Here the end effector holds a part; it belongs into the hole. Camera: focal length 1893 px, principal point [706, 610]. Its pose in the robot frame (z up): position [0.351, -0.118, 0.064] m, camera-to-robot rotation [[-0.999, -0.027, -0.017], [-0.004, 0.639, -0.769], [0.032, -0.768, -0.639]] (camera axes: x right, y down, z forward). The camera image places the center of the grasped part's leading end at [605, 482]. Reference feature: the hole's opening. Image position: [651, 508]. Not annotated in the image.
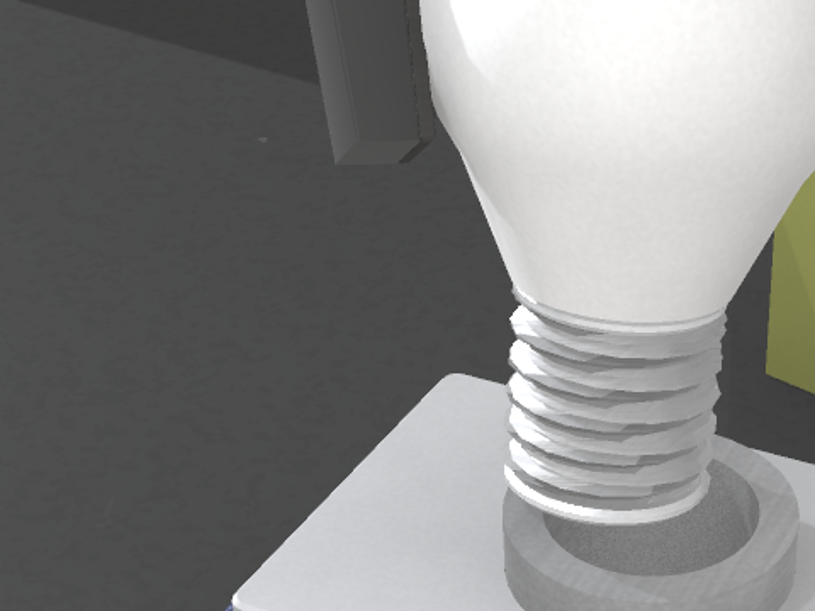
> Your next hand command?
Tilt the part's back end 4° to the left and 10° nearer to the camera, pivoting on its bottom. Shift the part 5.7 mm to the right and 1.9 mm nearer to the camera. Then slide it straight in.
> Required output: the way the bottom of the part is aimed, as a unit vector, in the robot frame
[0.07, 0.18, -0.98]
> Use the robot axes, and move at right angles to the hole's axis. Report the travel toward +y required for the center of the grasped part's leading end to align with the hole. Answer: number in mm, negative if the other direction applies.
1.8
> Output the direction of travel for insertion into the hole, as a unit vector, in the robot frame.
[0.00, 0.00, -1.00]
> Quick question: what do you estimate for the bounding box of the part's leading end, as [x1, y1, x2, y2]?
[510, 442, 700, 526]
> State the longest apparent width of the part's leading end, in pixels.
191
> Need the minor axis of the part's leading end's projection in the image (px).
82
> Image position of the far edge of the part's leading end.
[605, 443]
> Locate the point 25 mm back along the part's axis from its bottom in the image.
[621, 289]
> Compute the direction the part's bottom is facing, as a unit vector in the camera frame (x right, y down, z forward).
[-0.10, 0.87, 0.49]
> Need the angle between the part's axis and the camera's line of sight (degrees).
64
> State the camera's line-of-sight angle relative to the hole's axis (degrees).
53
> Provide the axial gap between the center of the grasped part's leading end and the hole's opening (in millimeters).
2.4
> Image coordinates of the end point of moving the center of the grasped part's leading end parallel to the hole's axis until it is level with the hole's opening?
[605, 498]
